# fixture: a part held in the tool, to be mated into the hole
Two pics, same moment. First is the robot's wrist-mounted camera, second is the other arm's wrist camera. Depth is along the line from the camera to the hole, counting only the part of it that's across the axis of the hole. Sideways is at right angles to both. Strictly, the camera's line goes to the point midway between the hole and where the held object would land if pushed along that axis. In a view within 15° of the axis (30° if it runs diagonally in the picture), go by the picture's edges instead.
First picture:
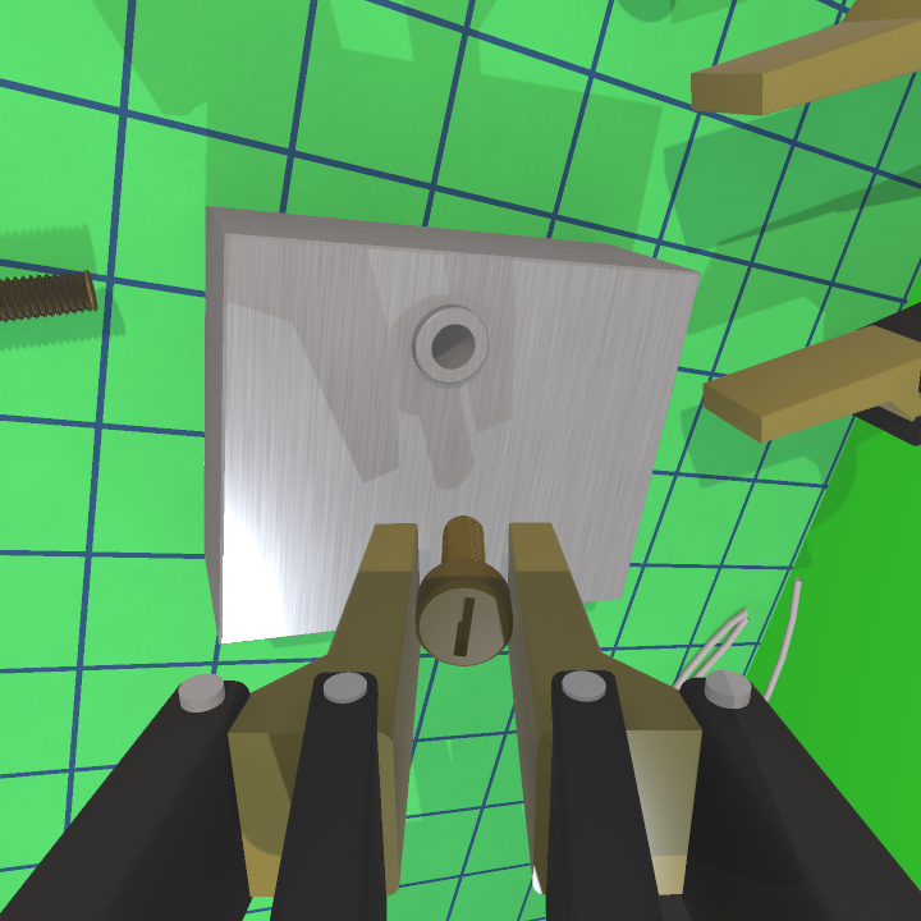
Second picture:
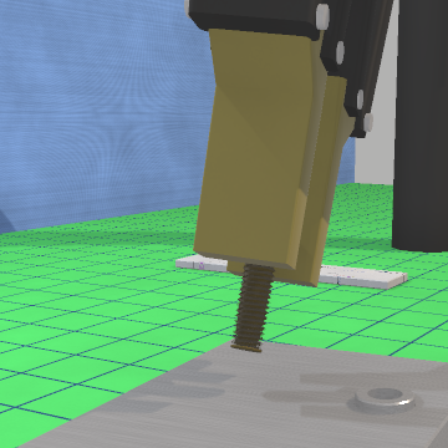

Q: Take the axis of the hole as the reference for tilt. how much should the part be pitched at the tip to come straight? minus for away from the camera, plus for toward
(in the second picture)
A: -19°
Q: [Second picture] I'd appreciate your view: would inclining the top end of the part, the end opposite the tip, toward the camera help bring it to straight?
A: Yes
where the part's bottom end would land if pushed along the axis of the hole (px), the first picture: [449, 514]
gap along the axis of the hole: 7.8 mm
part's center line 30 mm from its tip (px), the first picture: [464, 617]
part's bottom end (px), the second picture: [245, 350]
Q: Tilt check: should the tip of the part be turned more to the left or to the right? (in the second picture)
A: right
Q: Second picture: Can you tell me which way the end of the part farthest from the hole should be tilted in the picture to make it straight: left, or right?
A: Left
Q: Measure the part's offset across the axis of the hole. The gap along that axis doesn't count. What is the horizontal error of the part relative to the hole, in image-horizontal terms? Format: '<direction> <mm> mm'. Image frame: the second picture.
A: left 33.1 mm
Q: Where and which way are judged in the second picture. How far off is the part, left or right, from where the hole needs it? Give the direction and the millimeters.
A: 33.1 mm left
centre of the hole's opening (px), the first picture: [453, 347]
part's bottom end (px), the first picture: [463, 533]
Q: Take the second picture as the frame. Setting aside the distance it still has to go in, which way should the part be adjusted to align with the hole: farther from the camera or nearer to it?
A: Nearer
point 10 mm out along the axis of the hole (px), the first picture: [474, 363]
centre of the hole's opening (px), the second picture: [384, 393]
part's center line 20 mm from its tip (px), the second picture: [259, 267]
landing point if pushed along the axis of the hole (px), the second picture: [247, 380]
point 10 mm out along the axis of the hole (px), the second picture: [386, 352]
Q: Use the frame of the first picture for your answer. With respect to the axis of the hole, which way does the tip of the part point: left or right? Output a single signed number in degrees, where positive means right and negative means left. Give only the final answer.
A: +13
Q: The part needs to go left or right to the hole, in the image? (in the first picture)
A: Right
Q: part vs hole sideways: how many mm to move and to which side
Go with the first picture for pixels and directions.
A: 22.6 mm, right
